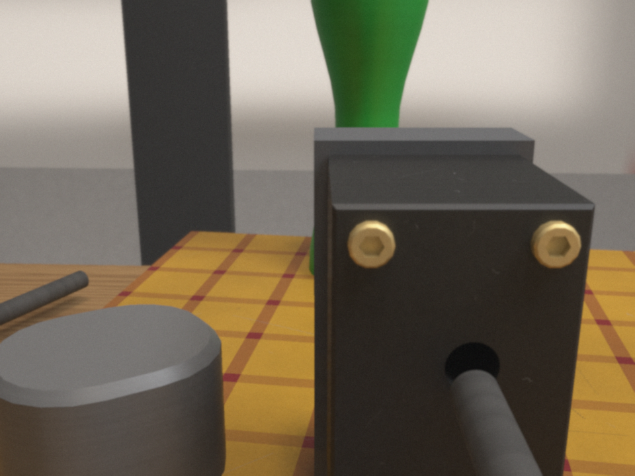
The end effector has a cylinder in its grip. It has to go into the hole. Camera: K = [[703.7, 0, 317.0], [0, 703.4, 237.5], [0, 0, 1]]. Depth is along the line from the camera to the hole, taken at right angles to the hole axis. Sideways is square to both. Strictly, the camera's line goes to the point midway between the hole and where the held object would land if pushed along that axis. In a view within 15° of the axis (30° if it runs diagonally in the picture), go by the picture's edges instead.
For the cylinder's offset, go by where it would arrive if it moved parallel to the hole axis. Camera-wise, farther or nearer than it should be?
Farther
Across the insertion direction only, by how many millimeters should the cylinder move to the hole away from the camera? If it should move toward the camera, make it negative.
-2.7 mm
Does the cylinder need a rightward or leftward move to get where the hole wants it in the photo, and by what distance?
Rightward, 1.2 mm
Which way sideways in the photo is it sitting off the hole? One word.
left
